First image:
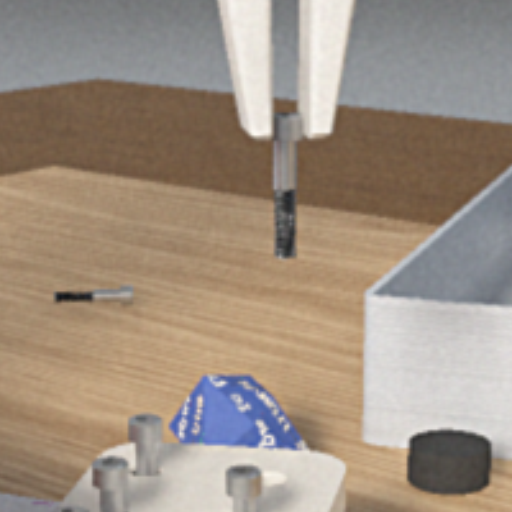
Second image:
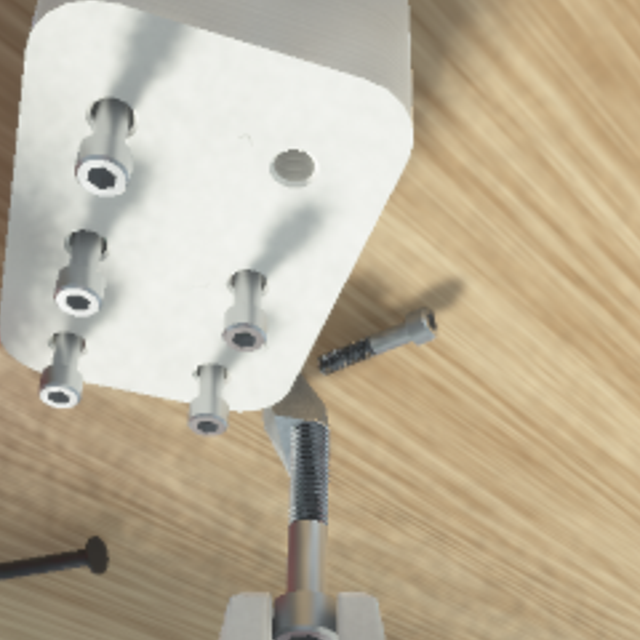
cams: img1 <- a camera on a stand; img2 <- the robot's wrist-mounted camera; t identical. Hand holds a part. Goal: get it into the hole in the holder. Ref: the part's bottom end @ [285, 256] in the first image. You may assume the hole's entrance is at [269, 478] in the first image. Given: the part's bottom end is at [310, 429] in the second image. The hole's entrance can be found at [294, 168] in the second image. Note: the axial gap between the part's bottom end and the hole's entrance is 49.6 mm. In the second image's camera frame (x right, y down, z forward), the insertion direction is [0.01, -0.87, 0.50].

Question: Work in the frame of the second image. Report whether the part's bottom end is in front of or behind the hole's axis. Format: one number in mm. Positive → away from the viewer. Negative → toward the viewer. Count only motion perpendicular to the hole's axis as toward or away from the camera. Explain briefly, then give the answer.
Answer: The second image: tip at [310, 429], hole at [294, 168]
The first image: tip at [285, 256], hole at [269, 478]
Let g be the gap along the axis, d the offset away from the second image's camera, and s the offset to the right in the second image
s ≈ 3.7 mm
In the second image it looks 32.3 mm out along the axis: 0.67 g + 0.74 d - 0.01 s = 32.3
In the first image it looks 47.0 mm out along the axis: 0.93 g - 0.35 d + 0.03 s = 47.0
Solving: g = 49.9 mm, d = -1.5 mm
Final answer: -1.5

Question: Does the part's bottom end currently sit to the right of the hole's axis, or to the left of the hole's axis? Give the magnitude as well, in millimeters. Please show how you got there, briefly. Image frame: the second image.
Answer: Tip at [310, 429], hole at [294, 168]
Gap along the axis ≈ 49.6 mm
Pushed straight in, it lands at [318, 162]
Its miss has a component of 23.8 px to the right
Scale that way ≈ 6.46 px/mm
Offset = 23.8 / 6.46 = 3.7 mm
Final answer: 3.7 mm right
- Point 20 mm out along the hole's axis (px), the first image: [269, 392]
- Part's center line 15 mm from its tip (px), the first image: [285, 186]
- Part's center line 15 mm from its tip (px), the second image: [307, 530]
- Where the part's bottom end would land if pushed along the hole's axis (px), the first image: [285, 475]

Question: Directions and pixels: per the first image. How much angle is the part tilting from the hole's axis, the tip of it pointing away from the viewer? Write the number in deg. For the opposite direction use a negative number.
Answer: 0
